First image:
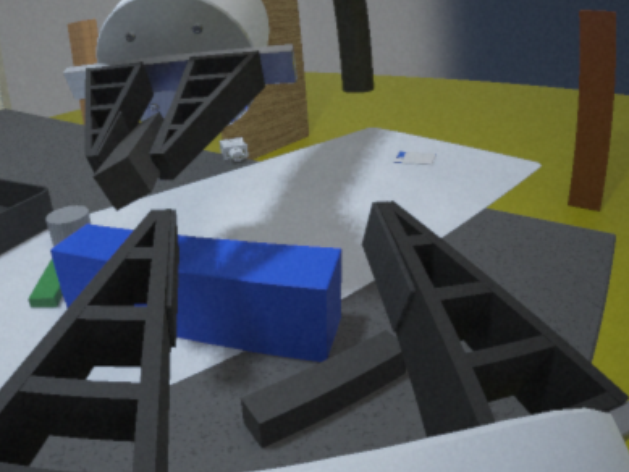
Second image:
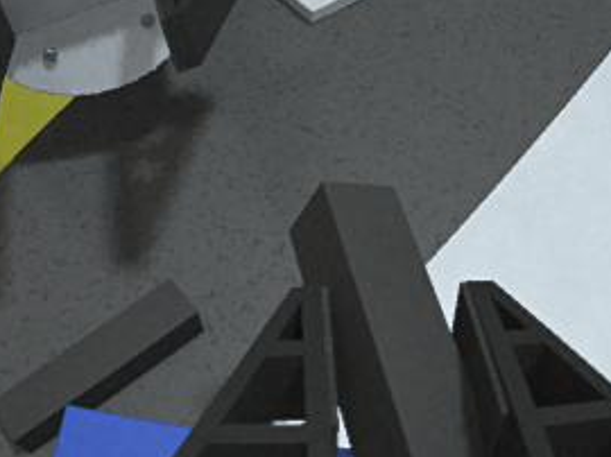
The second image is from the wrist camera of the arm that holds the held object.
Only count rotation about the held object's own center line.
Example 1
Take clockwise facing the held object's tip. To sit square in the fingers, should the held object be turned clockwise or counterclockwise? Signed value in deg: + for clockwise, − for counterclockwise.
+23.8
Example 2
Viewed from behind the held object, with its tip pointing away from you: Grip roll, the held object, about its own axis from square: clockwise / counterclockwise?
Clockwise
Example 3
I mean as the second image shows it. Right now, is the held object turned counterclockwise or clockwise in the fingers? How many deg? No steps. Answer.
Clockwise, 23.8°
